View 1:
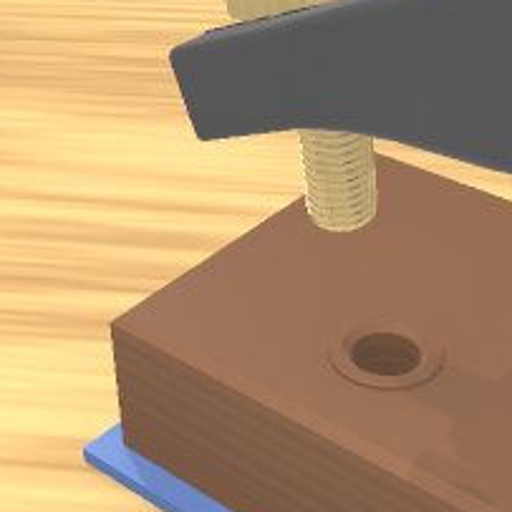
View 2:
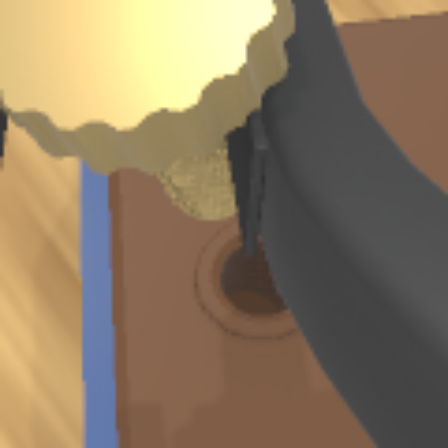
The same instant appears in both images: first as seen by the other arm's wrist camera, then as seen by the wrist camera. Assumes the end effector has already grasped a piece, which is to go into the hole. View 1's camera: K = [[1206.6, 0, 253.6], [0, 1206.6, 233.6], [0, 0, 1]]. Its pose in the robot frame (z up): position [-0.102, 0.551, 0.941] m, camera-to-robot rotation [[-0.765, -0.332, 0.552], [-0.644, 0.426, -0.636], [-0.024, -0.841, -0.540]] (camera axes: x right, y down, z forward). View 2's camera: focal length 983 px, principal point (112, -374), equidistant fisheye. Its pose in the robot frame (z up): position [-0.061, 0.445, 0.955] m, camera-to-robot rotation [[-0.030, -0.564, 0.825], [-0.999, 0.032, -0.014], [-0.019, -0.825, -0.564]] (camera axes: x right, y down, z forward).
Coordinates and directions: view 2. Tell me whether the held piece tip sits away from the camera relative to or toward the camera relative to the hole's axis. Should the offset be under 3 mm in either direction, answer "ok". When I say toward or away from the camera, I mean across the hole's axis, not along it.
ok
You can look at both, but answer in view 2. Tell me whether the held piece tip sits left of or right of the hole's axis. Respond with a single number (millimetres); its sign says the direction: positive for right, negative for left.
-9
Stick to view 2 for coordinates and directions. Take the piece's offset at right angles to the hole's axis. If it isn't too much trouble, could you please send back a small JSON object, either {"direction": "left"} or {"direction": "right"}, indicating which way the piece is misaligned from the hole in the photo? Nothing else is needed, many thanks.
{"direction": "left"}
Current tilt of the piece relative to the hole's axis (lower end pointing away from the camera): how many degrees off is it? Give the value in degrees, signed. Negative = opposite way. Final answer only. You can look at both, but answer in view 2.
8
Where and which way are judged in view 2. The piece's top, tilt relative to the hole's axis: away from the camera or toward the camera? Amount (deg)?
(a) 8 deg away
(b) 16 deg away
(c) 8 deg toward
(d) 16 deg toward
c
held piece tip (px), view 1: (342, 208)
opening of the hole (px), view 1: (385, 347)
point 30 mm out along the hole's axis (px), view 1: (393, 181)
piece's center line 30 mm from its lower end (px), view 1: (326, 33)
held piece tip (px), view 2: (214, 180)
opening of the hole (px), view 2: (263, 275)
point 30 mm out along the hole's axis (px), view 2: (293, 191)
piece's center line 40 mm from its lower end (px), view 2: (132, 17)
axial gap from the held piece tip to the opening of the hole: 28 mm
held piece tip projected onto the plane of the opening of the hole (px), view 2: (200, 259)
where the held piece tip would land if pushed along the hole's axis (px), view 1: (339, 365)
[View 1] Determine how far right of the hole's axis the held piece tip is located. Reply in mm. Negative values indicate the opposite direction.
-7
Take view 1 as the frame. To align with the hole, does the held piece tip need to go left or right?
right
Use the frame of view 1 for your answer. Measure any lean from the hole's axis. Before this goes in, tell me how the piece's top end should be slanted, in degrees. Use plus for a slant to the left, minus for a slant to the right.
-4°
